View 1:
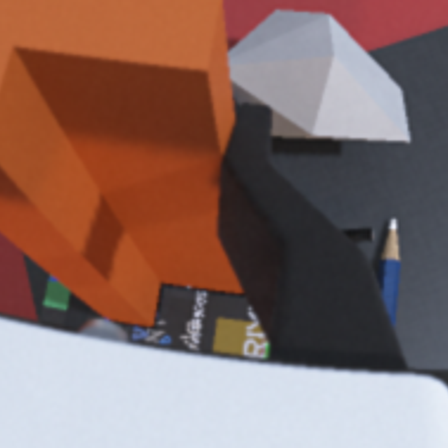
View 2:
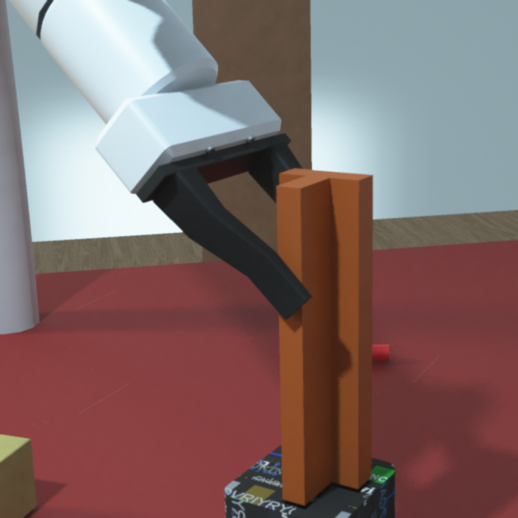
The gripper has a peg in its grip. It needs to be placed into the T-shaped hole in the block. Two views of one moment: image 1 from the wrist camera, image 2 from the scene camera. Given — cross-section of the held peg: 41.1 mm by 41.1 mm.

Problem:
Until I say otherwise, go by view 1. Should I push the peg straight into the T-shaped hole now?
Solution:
Yes. It's lined up and straight, so push it straight in.
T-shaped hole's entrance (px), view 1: [182, 267]
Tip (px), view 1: [182, 266]
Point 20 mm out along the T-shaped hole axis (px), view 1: [175, 252]
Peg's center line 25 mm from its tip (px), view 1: [172, 247]
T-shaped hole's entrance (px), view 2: [314, 486]
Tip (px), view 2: [314, 484]
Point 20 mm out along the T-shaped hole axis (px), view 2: [314, 449]
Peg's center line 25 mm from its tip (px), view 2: [314, 437]
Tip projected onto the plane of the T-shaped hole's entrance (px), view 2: [314, 486]
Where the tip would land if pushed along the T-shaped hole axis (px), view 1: [182, 267]
